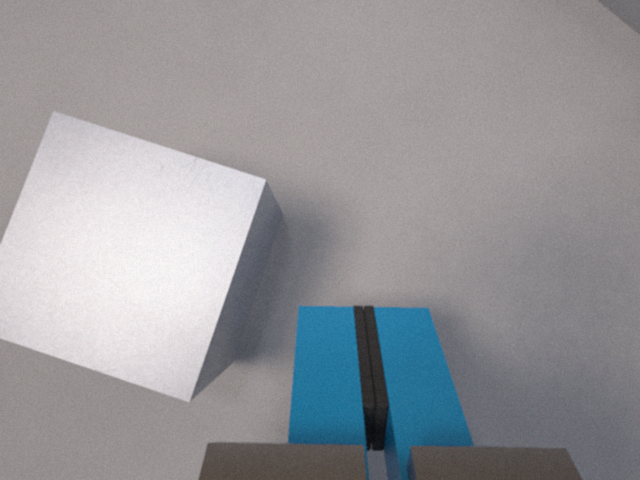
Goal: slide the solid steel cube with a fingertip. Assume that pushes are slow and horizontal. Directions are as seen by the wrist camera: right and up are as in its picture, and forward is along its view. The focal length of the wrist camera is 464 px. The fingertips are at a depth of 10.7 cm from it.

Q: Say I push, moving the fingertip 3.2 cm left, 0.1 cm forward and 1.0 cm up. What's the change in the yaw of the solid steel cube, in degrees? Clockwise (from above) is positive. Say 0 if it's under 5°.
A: 0
